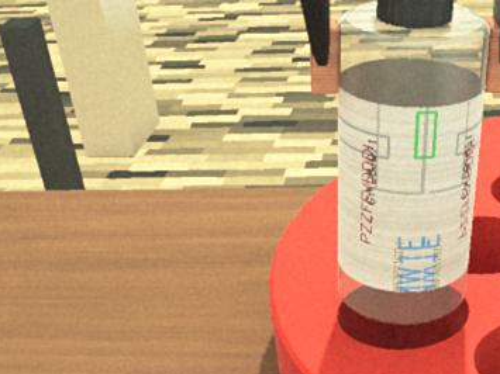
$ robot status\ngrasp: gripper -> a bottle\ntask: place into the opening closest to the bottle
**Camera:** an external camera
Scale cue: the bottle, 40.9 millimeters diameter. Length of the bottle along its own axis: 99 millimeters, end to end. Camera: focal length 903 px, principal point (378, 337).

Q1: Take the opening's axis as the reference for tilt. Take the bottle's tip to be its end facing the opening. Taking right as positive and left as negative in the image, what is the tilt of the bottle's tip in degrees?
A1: -5°
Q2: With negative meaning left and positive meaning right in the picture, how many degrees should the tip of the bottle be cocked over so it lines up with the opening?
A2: 5°
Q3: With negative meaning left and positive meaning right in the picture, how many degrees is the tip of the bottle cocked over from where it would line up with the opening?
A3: -5°
